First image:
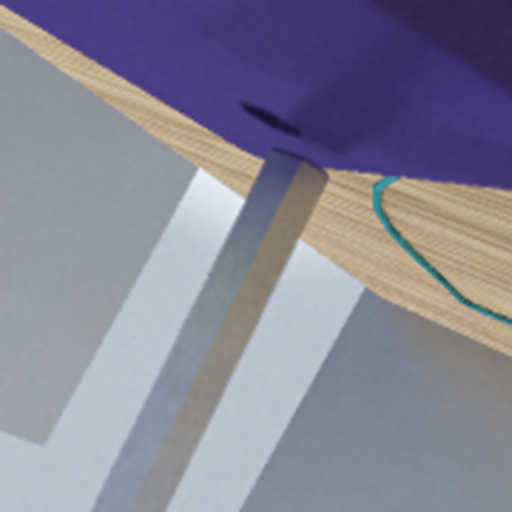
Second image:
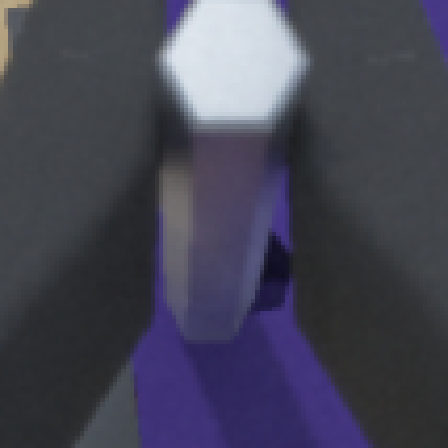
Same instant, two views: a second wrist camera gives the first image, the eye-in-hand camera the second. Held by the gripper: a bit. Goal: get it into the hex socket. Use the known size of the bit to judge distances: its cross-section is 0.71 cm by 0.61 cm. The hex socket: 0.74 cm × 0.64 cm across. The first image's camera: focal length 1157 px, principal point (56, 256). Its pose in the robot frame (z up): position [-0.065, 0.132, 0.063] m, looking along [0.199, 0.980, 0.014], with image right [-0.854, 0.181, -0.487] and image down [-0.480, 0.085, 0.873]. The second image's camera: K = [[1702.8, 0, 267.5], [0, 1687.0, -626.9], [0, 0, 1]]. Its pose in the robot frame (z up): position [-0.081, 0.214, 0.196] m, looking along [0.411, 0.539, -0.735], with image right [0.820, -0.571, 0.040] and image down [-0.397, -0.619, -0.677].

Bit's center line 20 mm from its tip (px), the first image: (206, 350)
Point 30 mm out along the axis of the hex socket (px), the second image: (266, 146)
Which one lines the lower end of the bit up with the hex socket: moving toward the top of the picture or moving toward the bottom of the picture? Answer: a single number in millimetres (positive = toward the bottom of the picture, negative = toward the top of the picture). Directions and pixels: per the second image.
-3
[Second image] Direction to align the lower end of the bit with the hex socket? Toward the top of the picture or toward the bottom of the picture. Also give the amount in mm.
3 mm up
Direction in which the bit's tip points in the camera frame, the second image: [-0.04, 0.60, 0.80]
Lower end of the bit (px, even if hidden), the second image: (209, 298)
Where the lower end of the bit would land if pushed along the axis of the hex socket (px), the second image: (209, 307)
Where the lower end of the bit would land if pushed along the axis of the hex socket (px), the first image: (311, 140)
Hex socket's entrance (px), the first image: (270, 119)
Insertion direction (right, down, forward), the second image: [-0.04, 0.68, 0.73]
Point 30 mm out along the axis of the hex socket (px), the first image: (119, 389)
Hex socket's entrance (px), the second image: (252, 269)
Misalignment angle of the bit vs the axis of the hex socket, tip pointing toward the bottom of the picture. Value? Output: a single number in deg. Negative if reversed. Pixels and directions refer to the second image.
-5.9
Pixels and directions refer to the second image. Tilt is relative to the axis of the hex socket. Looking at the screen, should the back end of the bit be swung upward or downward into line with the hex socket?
upward
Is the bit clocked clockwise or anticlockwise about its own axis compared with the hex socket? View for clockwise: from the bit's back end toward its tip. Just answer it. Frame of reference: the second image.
Clockwise
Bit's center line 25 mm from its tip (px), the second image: (215, 240)
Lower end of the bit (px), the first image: (299, 163)
